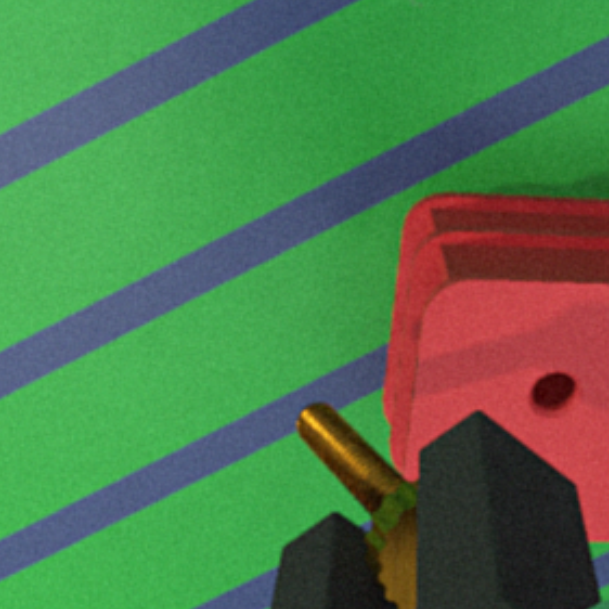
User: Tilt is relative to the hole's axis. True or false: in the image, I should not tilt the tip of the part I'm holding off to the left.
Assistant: True
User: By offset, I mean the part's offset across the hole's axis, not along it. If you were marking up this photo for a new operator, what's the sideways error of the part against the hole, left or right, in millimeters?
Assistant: Left, 33.4 mm
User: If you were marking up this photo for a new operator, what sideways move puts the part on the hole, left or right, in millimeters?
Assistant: Right, 33.4 mm
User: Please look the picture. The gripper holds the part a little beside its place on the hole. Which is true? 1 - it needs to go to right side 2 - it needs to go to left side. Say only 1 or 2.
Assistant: 1
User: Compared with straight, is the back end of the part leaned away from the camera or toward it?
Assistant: Toward the camera
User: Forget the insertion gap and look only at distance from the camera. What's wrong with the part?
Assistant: Too close to the camera.
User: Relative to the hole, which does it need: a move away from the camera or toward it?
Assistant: away
